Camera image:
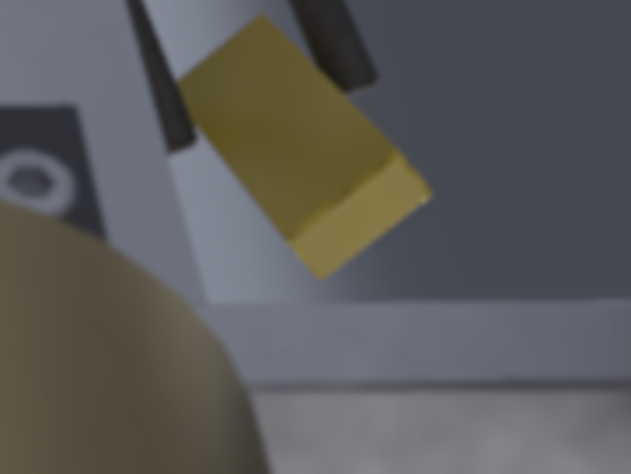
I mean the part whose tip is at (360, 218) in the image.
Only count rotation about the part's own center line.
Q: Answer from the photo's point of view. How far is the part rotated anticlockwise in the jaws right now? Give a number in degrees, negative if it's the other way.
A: 21.6
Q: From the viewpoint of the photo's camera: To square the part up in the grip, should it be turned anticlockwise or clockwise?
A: clockwise
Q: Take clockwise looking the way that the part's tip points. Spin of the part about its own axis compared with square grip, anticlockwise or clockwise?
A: clockwise
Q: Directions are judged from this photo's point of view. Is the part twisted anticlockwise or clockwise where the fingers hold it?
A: anticlockwise
